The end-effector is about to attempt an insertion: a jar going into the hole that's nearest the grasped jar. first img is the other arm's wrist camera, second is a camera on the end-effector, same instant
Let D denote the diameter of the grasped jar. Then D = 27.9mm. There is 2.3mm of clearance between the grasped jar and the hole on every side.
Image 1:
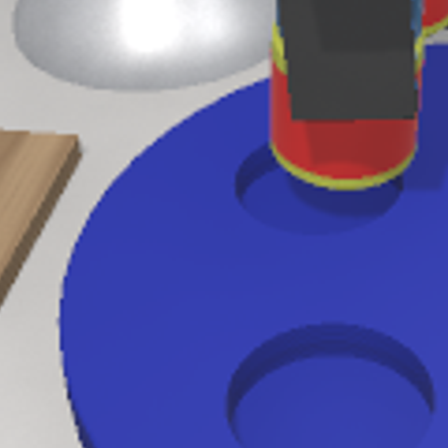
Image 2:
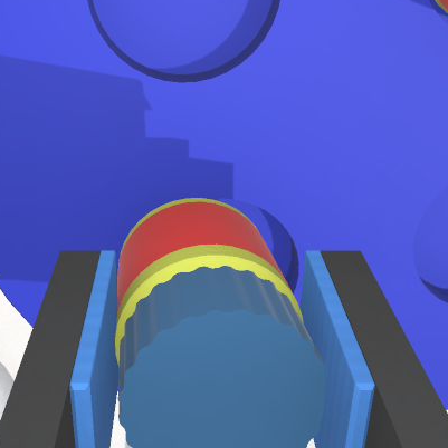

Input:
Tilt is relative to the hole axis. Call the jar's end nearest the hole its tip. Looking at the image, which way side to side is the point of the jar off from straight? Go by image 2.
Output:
Left

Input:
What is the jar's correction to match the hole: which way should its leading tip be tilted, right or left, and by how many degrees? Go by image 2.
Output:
Right, 3 degrees

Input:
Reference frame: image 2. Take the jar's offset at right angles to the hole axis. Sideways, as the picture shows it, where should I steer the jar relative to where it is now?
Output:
Further right

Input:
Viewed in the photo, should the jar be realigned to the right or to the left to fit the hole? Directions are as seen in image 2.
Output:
Right

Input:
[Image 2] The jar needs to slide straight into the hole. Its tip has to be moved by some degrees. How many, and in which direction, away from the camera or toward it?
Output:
4 degrees, toward the camera.

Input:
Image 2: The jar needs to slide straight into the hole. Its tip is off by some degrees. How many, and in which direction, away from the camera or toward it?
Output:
4 degrees, away from the camera.

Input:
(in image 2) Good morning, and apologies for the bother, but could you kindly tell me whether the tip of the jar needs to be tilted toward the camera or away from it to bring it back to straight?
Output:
Toward

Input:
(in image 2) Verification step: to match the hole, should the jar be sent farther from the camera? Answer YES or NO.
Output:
YES

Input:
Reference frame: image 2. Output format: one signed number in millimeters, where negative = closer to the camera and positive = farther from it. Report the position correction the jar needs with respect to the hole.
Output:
4.9
